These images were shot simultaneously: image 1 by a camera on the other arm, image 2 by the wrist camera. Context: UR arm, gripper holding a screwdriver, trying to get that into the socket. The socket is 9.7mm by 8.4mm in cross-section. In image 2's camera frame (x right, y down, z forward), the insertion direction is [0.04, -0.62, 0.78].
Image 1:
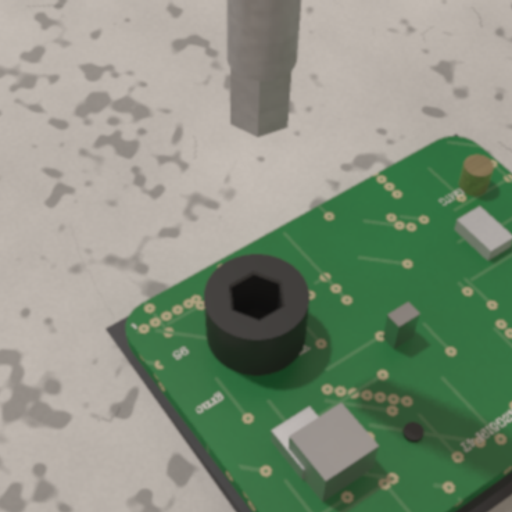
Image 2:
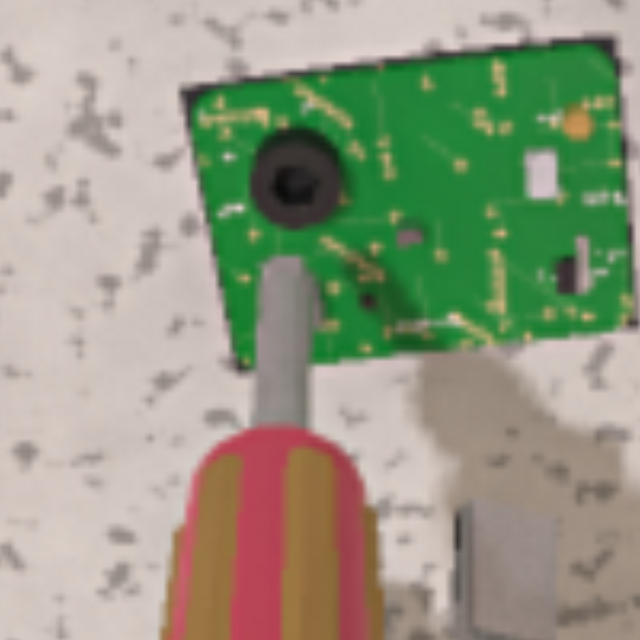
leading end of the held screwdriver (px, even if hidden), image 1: (259, 117)
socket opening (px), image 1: (256, 295)
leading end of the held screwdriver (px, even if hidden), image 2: (286, 274)
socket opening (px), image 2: (295, 187)
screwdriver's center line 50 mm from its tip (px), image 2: (281, 409)
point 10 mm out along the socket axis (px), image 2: (293, 206)
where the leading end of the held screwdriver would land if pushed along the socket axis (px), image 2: (295, 188)
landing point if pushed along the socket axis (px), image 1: (257, 296)

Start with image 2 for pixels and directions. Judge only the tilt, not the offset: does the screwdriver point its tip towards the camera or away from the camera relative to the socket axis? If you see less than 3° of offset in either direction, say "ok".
ok

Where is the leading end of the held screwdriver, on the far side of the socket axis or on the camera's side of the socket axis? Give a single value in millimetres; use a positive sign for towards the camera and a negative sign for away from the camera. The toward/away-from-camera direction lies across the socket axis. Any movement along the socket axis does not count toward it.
0

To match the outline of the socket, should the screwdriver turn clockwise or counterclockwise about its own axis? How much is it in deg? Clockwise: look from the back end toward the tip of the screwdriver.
counterclockwise, 10°

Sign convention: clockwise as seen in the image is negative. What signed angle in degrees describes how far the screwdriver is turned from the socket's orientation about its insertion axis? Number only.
-10

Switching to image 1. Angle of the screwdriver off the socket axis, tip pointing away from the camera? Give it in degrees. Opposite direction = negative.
-1
